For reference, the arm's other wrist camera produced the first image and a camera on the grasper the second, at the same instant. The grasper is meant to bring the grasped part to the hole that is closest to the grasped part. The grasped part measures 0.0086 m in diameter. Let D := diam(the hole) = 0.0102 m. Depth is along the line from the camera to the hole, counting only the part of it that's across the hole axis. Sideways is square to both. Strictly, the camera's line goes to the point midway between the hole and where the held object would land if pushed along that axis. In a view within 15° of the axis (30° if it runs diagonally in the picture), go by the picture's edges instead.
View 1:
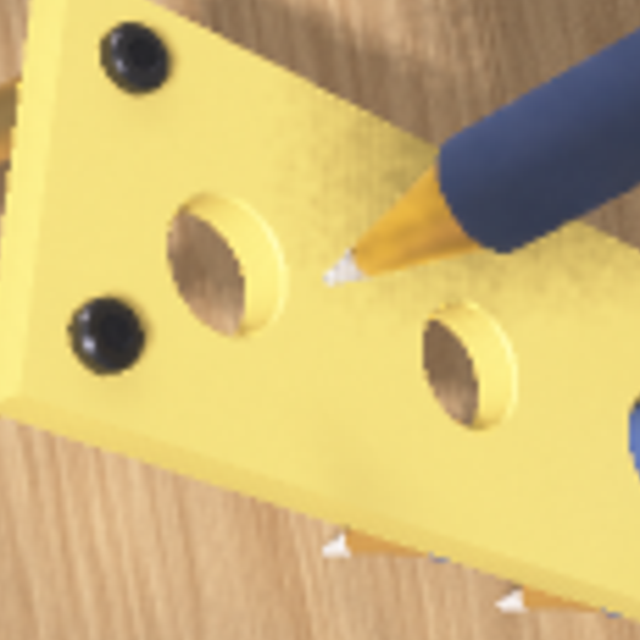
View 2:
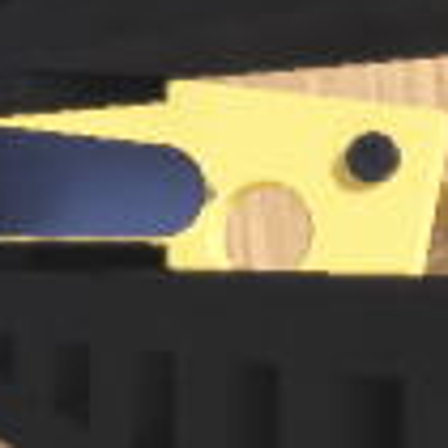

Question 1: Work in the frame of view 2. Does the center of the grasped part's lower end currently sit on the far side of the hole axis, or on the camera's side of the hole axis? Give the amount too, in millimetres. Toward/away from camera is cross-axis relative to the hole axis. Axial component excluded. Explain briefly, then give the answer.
View 2: leading end at (215, 193), hole at (259, 231)
View 1: leading end at (328, 280), hole at (228, 264)
Let g be the gap along the axis, d the offset away from view 2's camera, and s the offset downward in view 2
s ≈ -2.0 mm
In view 2 it looks 5.2 mm out along the axis: 0.33 g + 0.94 d + 0.02 s = 5.2
In view 1 it looks 5.6 mm out along the axis: 0.72 g + 0.47 d + 0.51 s = 5.6
Solving: g = 7.2 mm, d = 3.0 mm
=> 3.0 mm to the far side
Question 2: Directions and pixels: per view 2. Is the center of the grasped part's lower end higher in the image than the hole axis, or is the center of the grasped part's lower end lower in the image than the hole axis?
higher
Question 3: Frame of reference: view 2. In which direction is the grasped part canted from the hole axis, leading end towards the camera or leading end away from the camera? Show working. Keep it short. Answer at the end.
If it were straight, the grasped part would be seen about 21° from end-on
It's seen about 19° from end-on
Its back end leans 21 - 19 = 2° towards the camera, so its leading end points away from the camera
=> away
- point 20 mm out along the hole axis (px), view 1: (439, 179)
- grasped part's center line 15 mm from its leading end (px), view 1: (487, 191)
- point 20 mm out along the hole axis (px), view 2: (189, 206)
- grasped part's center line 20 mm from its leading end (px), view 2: (138, 189)
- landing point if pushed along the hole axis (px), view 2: (239, 203)
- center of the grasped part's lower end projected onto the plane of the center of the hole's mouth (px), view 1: (254, 308)
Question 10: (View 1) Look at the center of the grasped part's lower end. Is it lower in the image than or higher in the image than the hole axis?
lower
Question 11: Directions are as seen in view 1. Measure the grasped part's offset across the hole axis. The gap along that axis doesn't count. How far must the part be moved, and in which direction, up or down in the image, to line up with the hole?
3.5 mm up
